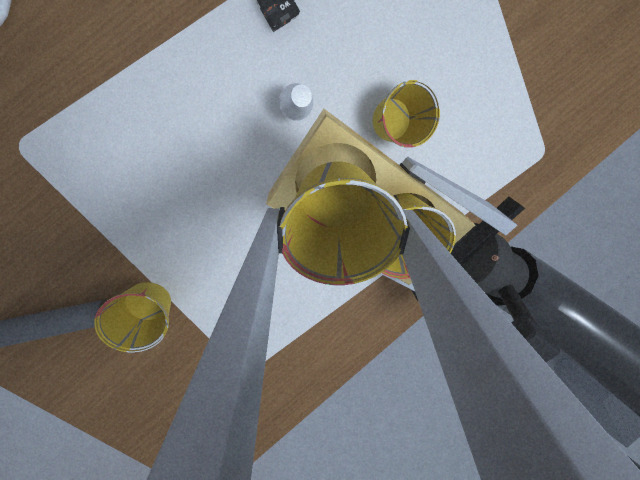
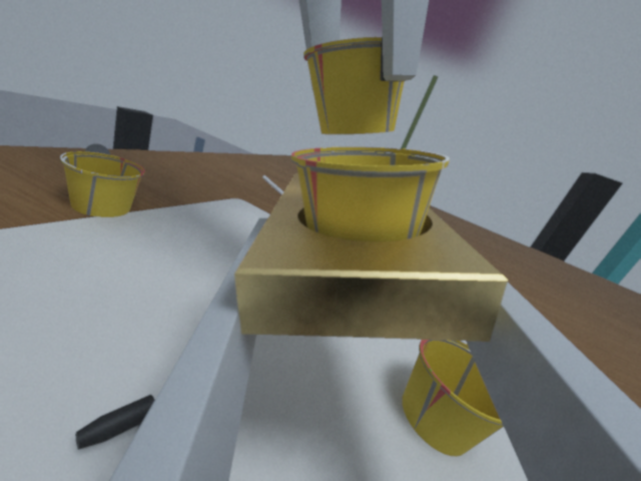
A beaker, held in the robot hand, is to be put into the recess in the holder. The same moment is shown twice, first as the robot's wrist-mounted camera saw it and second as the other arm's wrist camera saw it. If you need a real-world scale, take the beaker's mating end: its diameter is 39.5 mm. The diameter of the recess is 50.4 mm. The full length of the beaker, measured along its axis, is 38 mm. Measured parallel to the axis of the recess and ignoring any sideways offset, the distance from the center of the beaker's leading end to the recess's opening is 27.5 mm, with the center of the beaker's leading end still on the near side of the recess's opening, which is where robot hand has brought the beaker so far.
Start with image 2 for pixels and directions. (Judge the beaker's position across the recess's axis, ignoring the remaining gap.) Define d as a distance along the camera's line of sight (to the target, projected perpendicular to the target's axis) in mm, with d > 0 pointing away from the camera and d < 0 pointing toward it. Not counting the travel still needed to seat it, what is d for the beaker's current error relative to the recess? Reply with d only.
5

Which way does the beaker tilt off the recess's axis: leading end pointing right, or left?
Right

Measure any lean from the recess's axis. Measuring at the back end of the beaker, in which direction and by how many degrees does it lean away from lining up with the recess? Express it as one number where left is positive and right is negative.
+3°

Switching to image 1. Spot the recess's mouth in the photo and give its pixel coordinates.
(335, 184)

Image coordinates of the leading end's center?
(336, 197)

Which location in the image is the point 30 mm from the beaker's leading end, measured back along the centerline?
(341, 228)

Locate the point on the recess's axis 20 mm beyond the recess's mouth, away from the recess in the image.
(339, 197)

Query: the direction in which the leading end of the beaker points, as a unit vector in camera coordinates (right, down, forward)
[-0.02, -0.56, 0.82]

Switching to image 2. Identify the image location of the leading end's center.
(357, 131)

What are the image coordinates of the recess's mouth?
(352, 183)

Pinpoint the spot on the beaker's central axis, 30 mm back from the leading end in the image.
(357, 69)

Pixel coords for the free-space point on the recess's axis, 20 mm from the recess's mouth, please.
(354, 147)

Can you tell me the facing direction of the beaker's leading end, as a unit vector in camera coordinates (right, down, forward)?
[0.05, 0.93, 0.38]

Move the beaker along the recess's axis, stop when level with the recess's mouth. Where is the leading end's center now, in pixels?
(354, 181)

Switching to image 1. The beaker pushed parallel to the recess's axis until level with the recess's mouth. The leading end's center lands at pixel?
(331, 178)

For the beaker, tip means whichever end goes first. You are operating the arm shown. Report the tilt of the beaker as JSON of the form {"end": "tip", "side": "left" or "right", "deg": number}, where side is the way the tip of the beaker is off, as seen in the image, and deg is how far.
{"end": "tip", "side": "right", "deg": 2}

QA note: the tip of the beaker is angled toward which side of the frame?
Right
